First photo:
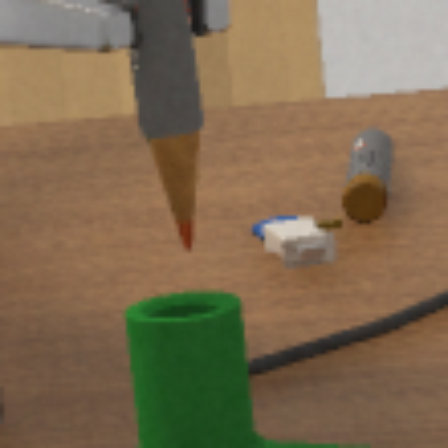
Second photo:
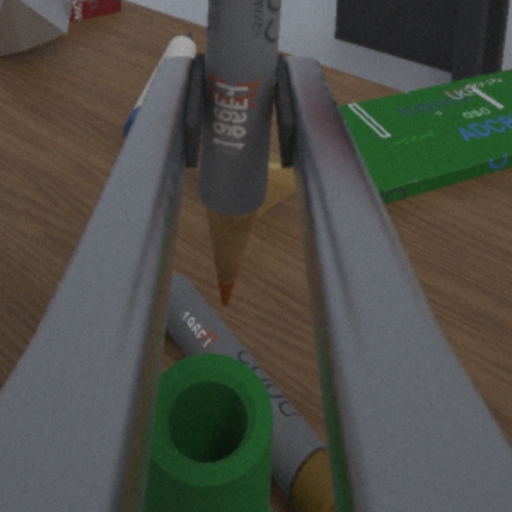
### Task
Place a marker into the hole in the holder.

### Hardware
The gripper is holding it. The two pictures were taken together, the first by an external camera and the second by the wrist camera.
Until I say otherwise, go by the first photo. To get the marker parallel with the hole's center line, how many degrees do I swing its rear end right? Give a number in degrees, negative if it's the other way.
2
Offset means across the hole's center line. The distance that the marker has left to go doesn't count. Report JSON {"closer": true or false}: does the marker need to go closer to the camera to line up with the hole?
{"closer": false}
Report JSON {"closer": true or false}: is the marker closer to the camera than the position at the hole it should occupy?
{"closer": true}
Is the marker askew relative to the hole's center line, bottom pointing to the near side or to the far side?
far side
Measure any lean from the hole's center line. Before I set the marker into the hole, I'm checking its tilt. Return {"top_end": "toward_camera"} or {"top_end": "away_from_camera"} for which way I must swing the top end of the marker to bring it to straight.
{"top_end": "away_from_camera"}
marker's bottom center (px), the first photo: (188, 250)
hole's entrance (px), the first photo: (182, 306)
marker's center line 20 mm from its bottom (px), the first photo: (175, 155)
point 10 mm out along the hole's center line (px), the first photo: (177, 260)
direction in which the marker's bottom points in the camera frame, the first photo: [0.13, 0.91, 0.40]
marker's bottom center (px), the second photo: (225, 303)
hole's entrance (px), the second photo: (207, 413)
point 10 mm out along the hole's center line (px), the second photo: (208, 370)
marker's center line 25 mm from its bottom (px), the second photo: (232, 194)
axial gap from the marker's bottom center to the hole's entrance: 14 mm
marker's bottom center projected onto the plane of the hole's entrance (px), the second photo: (223, 361)
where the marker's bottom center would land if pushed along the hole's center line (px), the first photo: (196, 317)
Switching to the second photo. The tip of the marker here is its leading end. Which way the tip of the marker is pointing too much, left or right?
It points too much to the left.
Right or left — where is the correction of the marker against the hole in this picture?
Left
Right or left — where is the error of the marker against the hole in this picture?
Right
